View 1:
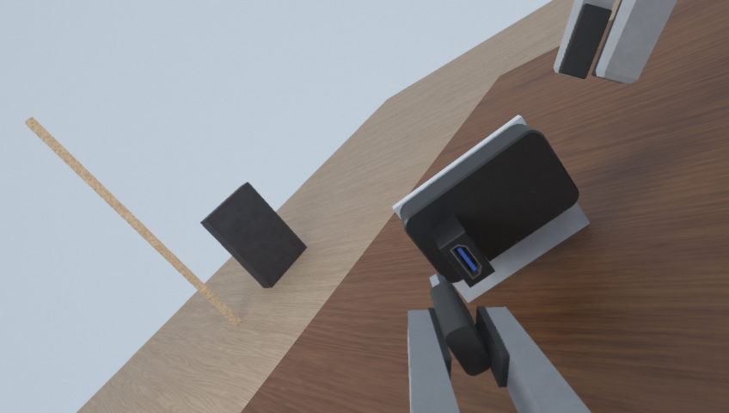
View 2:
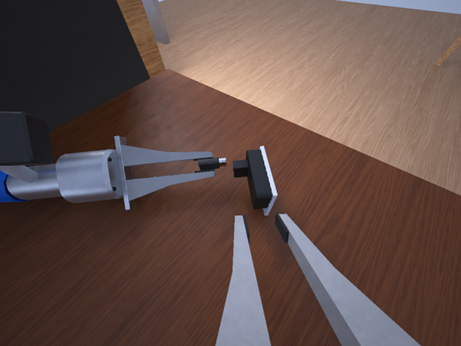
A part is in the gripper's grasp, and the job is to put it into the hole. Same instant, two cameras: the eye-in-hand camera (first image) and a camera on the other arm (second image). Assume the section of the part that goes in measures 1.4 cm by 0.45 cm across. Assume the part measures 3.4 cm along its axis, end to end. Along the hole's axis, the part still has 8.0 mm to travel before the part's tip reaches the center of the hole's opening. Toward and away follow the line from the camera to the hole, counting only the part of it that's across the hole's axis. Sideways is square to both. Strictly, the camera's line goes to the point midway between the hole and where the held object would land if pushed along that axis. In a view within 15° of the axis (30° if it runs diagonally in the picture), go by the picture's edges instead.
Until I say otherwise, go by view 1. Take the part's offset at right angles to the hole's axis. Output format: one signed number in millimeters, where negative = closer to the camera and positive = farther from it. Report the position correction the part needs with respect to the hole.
-2.1
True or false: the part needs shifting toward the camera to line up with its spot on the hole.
True
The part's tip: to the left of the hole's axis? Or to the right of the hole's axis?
Left
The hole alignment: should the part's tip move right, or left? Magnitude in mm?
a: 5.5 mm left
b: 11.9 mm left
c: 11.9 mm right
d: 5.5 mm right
c
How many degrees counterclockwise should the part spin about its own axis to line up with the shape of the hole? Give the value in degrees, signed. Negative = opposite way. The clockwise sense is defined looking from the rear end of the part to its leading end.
6
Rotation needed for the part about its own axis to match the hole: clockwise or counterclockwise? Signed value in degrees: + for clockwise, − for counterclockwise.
-6
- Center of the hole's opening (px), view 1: (467, 260)
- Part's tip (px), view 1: (444, 289)
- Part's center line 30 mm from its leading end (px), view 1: (465, 342)
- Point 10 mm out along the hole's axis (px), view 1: (474, 273)
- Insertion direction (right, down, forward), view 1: [-0.03, -0.33, 0.94]
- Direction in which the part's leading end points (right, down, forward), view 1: [-0.03, -0.33, 0.94]
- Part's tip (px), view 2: (226, 162)
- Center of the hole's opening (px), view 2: (233, 169)
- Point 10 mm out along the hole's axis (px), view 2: (225, 170)
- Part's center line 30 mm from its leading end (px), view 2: (202, 164)
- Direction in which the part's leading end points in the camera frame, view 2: [0.99, -0.10, 0.00]
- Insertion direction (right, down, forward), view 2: [0.99, -0.10, 0.00]
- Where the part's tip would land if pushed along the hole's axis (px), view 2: (232, 161)
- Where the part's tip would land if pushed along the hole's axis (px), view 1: (440, 278)
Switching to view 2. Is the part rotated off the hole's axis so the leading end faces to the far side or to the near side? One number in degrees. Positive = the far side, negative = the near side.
0
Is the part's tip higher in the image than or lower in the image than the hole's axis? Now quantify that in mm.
Higher, 10.0 mm
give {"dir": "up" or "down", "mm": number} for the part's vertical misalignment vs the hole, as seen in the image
{"dir": "up", "mm": 10.0}
